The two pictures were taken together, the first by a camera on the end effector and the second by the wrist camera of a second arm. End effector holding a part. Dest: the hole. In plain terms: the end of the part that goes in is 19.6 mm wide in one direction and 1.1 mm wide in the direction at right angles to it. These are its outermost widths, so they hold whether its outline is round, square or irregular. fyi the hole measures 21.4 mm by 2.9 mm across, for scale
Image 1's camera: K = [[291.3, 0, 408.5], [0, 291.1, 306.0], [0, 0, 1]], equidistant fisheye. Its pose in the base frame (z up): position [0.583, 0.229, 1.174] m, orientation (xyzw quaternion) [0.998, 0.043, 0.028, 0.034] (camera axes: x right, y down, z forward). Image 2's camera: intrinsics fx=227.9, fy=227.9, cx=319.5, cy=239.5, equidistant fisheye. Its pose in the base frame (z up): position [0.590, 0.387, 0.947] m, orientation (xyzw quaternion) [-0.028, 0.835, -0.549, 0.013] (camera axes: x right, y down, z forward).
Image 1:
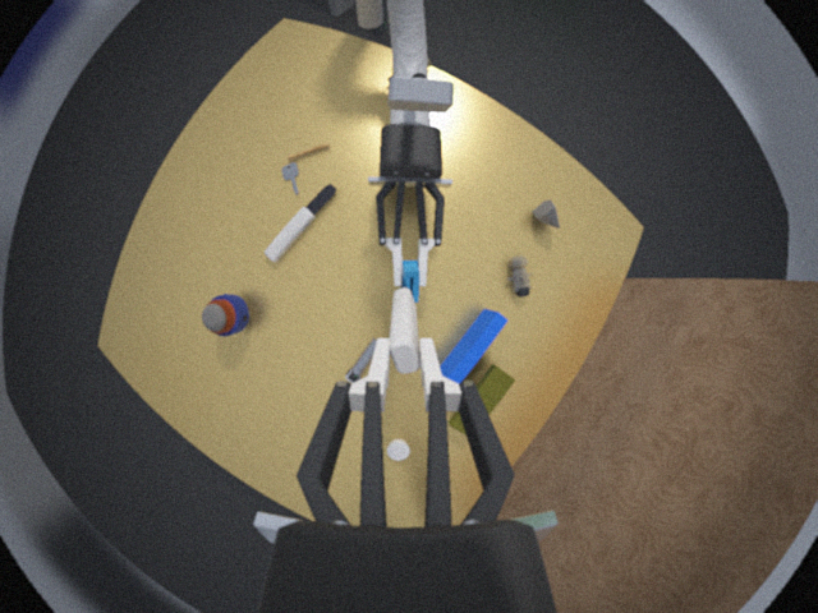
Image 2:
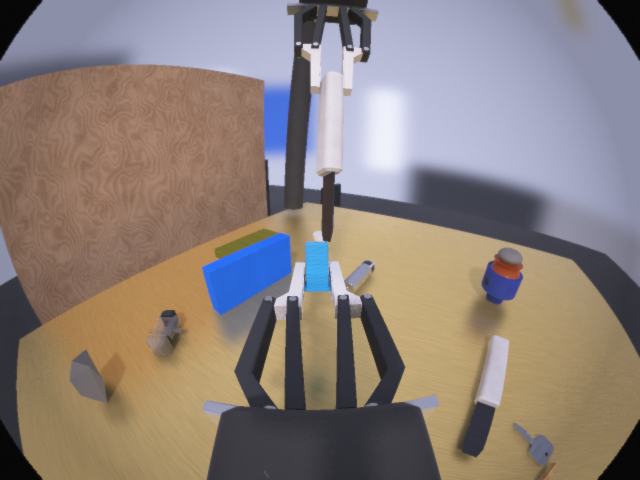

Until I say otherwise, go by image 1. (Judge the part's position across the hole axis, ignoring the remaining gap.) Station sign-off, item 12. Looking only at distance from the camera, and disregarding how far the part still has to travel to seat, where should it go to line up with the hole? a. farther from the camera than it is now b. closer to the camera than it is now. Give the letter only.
a

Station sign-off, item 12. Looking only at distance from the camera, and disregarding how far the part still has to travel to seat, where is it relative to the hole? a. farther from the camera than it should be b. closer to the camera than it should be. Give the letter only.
b

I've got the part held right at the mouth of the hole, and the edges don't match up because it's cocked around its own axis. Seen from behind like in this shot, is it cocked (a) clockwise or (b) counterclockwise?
b

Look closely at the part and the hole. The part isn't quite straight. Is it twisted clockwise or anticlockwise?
anticlockwise

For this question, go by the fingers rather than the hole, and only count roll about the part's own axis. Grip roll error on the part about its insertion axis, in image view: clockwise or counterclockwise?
counterclockwise

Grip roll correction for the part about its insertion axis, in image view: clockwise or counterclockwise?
clockwise

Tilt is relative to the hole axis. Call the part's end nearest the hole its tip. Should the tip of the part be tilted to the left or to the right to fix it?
The tip should be tilted to the left.

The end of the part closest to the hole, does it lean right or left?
It leans right.

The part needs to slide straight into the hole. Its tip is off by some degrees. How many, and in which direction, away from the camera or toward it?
2 degrees, away from the camera.

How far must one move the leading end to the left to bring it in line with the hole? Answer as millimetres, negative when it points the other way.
-6

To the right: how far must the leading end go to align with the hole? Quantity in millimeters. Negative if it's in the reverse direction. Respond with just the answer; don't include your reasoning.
6
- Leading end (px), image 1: [404, 281]
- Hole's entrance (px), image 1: [411, 287]
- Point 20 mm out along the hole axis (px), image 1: [413, 294]
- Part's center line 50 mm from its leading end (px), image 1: [404, 300]
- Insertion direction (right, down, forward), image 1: [-0.07, -0.43, 0.90]
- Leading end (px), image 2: [326, 241]
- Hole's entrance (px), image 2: [316, 242]
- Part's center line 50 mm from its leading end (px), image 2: [328, 173]
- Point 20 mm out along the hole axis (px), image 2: [316, 215]
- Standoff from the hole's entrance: 1 mm
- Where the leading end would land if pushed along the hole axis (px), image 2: [326, 242]
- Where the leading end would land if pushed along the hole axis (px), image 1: [404, 280]

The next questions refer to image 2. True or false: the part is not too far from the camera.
True

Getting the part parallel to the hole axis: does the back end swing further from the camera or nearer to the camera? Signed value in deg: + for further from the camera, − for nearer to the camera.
1
